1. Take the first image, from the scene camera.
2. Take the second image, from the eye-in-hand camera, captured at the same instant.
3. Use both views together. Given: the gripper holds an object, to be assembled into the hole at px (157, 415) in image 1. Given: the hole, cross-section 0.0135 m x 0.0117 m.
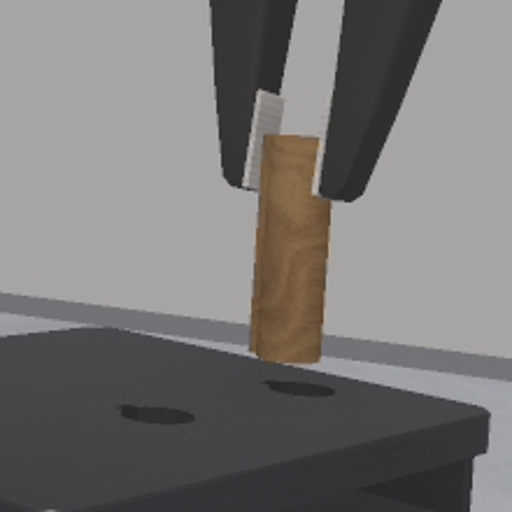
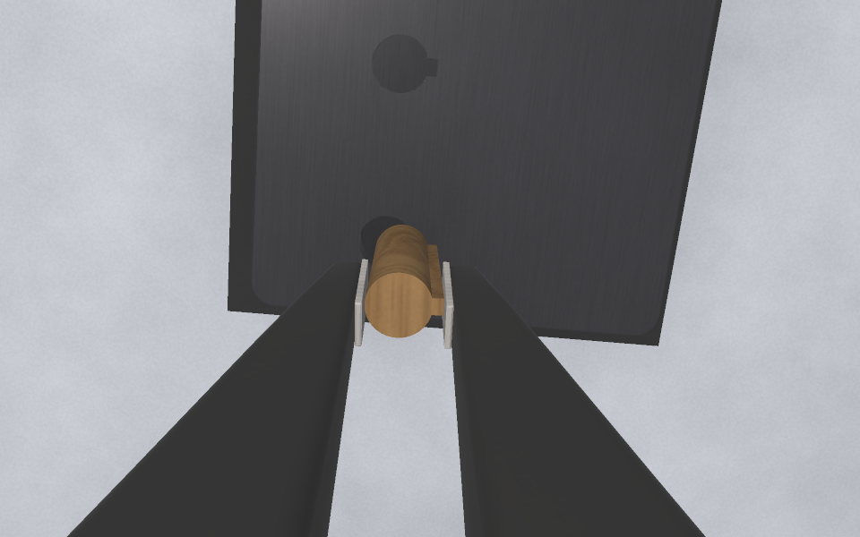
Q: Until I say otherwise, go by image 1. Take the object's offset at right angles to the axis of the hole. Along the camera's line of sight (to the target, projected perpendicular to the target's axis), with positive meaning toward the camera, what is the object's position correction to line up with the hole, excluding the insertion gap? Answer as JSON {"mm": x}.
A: {"mm": 31.7}

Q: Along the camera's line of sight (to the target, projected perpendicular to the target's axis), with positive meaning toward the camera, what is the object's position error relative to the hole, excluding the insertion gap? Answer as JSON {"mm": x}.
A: {"mm": -31.7}

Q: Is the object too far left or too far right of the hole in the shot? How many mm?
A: Right, 20.2 mm
